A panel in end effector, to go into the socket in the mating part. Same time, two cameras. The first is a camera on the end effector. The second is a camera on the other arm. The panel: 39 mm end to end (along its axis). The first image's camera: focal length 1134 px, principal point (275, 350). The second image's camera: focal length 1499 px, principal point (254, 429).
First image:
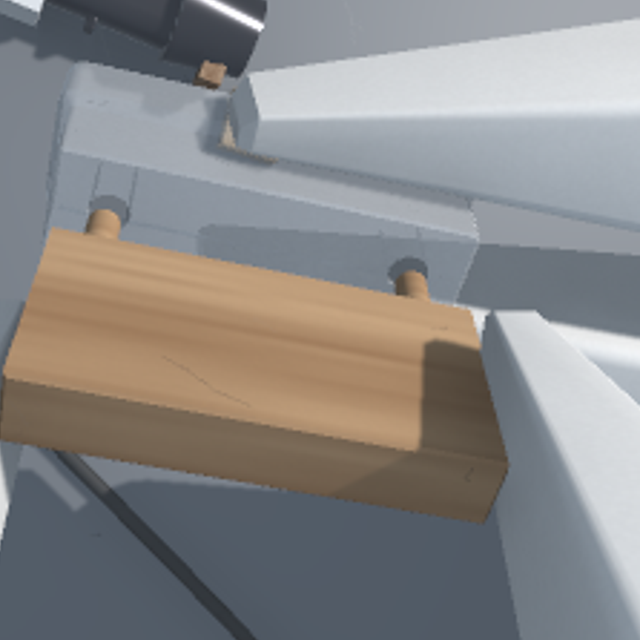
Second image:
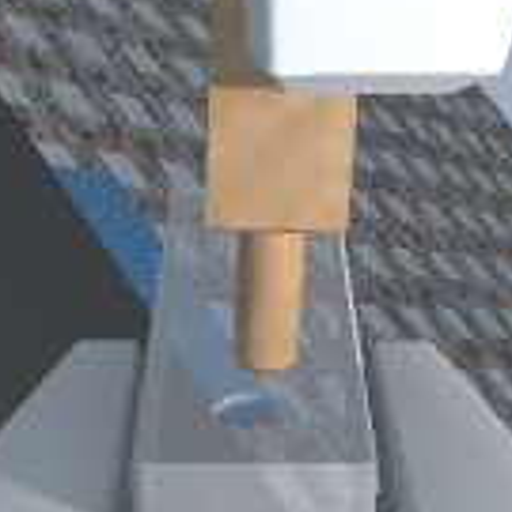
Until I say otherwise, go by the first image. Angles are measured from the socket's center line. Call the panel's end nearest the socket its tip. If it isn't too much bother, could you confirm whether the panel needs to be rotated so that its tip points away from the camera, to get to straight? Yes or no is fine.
No

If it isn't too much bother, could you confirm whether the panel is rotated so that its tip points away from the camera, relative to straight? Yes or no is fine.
Yes

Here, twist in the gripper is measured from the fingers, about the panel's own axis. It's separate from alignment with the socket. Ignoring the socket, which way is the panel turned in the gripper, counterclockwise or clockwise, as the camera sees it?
It's turned clockwise in the gripper.

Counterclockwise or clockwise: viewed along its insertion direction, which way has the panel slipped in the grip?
It has slipped clockwise in the grip.
